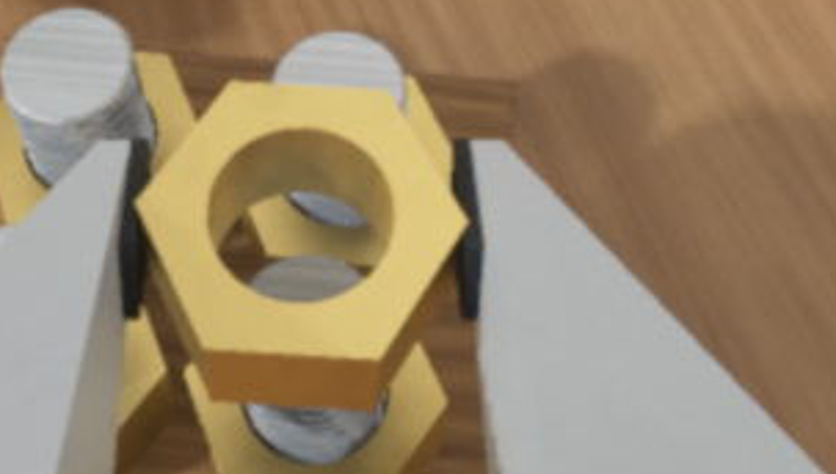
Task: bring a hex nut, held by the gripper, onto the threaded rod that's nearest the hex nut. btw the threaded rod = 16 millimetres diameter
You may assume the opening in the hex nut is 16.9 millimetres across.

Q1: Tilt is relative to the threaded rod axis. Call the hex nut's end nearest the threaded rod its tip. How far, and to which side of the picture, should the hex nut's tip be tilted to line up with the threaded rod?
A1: 3° to the right

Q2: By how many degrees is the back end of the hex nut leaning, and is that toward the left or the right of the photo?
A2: 3°, toward the right.

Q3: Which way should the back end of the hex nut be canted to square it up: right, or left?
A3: It should be canted left.
